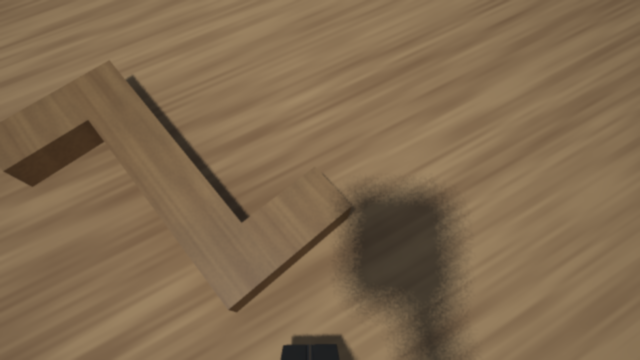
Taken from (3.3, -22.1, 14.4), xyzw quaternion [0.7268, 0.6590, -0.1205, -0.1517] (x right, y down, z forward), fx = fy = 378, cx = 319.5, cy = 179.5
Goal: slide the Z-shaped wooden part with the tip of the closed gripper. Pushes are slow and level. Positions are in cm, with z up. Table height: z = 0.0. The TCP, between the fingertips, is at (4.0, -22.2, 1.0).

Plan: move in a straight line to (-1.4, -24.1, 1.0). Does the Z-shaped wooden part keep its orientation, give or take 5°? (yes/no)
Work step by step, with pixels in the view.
The push goes from (309, 358) to (245, 204).
In the view, it goes mostly up.
The center of mass is at (168, 177).
The push's line passes right of the center of mass.
Pushing up, right of the center of mass, turns it counterclockwise.
Answer: no

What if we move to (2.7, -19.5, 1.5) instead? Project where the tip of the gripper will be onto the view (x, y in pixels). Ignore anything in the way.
(389, 304)

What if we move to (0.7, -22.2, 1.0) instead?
(301, 254)

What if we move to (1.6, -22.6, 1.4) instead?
(289, 281)
